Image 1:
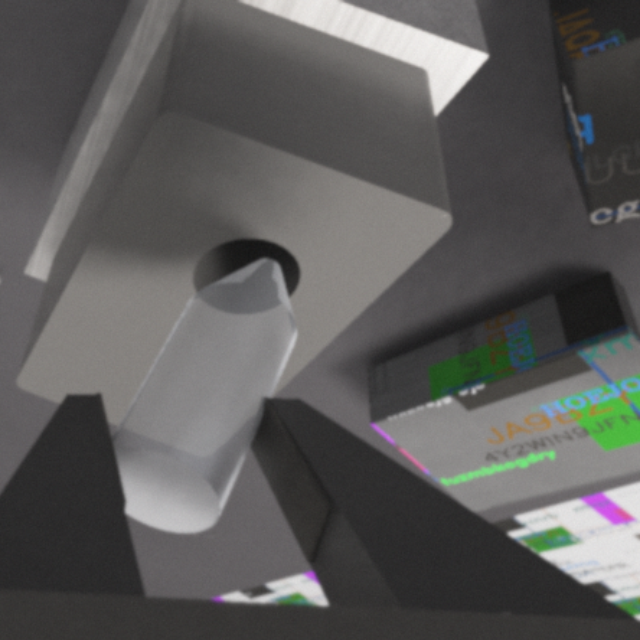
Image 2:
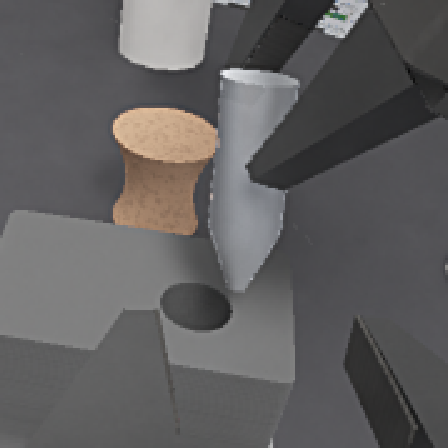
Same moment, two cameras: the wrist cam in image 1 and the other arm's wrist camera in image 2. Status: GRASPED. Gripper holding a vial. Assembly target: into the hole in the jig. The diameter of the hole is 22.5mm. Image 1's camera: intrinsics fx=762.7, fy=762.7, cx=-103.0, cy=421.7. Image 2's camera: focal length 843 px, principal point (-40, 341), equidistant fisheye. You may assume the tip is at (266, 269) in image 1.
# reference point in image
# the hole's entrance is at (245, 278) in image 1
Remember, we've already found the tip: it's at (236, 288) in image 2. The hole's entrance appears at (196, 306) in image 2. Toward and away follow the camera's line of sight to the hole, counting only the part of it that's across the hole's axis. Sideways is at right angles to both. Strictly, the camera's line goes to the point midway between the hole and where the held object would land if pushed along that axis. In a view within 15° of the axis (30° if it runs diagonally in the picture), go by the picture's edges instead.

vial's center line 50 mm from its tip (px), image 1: (183, 435)
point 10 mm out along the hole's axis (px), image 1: (242, 308)
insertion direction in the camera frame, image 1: [0.31, -0.77, 0.56]
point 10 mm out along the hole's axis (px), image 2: (201, 281)
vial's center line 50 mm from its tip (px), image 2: (255, 125)
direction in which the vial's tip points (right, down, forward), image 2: [0.02, 0.86, 0.50]
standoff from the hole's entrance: 8.7 mm
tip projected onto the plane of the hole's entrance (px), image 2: (230, 309)
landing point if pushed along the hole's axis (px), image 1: (268, 242)

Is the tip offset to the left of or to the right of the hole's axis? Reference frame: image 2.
right

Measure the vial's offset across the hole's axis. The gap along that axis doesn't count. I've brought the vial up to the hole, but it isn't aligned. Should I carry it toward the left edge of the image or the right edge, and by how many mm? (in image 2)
The left edge, 10.5 mm

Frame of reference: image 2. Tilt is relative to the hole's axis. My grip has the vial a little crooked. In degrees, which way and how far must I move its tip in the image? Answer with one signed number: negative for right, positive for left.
5.2°

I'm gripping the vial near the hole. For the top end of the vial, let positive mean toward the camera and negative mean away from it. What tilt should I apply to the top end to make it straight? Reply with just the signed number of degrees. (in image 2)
13.3

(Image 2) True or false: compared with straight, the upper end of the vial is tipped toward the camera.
False

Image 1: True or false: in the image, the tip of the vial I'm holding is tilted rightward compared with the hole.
True

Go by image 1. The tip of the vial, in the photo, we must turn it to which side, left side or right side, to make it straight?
left
